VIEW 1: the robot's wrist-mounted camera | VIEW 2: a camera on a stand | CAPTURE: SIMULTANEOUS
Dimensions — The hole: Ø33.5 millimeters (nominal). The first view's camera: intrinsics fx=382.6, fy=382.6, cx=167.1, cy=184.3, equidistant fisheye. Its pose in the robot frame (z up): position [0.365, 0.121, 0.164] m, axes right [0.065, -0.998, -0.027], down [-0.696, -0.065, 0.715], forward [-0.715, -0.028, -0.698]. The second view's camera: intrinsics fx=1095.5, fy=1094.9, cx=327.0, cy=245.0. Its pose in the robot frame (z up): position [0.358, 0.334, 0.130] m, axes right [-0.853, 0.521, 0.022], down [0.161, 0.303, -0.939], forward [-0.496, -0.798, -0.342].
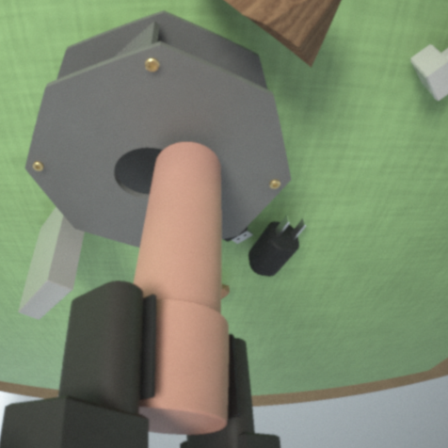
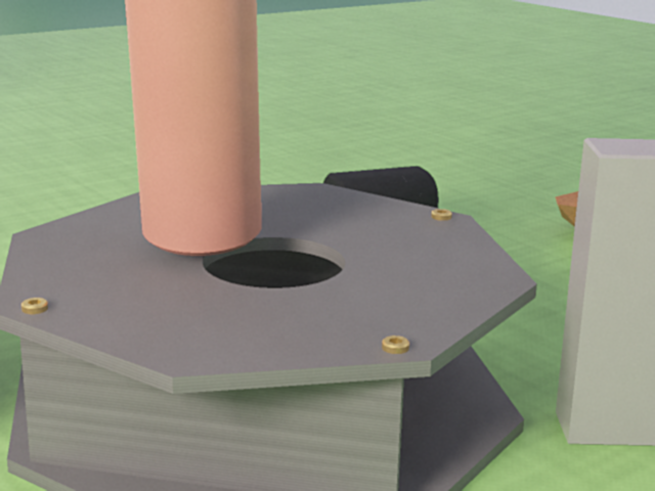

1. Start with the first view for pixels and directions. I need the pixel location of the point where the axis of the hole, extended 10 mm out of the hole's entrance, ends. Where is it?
(148, 190)

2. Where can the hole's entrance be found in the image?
(149, 175)

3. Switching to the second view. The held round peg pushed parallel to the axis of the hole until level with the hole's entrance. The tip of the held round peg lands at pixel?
(202, 246)

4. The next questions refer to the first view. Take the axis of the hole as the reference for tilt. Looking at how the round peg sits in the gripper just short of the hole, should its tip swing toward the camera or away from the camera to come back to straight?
Its tip should swing 4° toward the camera.

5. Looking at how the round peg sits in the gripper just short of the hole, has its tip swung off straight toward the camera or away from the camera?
Its tip has swung 4° away from the camera.

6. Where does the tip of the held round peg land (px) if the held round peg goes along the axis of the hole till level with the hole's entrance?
(188, 160)

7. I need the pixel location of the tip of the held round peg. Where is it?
(188, 166)

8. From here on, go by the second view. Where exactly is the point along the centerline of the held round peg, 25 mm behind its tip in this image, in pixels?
(197, 134)

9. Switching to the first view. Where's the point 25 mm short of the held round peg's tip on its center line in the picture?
(184, 206)

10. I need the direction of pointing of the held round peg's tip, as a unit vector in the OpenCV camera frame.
[0.09, -0.66, 0.74]

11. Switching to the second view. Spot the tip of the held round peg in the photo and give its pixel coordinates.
(202, 232)

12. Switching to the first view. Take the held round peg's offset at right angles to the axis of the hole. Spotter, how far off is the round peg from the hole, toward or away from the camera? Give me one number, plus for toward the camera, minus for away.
+9.7 mm

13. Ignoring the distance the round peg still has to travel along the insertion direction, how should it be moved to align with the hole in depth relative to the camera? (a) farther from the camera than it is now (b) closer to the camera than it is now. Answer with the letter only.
a

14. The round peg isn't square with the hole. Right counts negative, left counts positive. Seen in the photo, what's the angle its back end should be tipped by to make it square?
-4°

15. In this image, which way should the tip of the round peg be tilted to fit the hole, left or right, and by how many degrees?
Left, 4 degrees

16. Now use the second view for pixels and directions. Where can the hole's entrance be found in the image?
(274, 261)

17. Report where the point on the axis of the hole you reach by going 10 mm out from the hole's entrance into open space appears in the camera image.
(274, 220)

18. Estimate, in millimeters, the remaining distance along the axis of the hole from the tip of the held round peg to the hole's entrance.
3.6 mm
